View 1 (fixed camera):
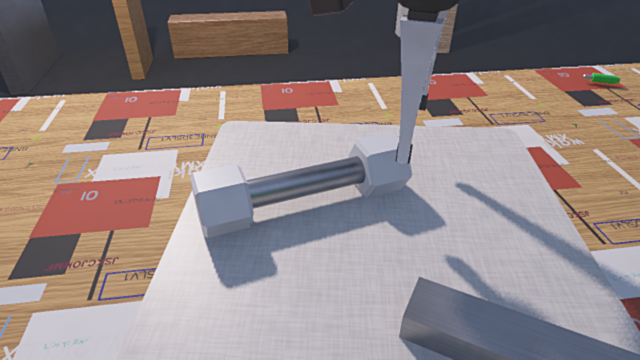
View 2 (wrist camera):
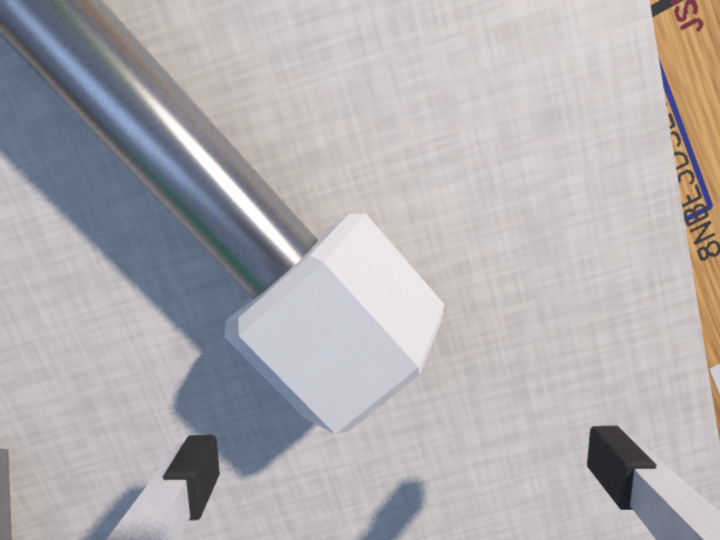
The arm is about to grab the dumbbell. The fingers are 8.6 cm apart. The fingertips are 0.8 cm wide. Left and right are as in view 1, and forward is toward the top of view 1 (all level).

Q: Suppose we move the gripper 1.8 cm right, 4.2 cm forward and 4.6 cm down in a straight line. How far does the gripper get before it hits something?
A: About 2.5 cm
